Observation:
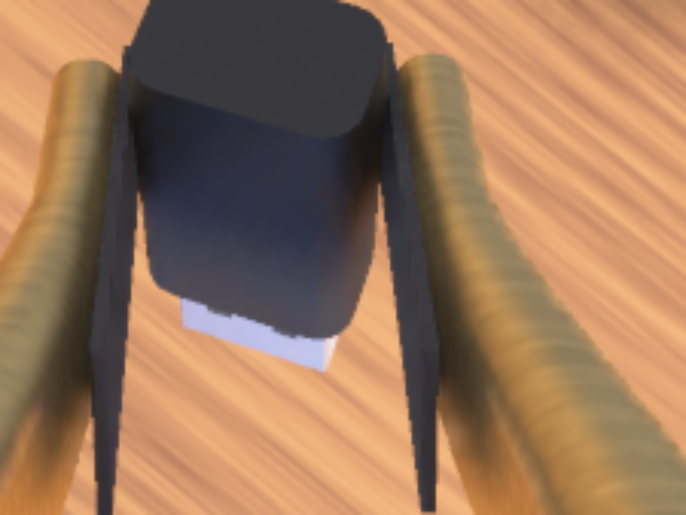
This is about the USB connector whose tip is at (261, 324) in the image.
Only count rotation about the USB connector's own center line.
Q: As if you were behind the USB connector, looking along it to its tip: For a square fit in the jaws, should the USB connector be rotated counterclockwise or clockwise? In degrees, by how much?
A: 20° counterclockwise
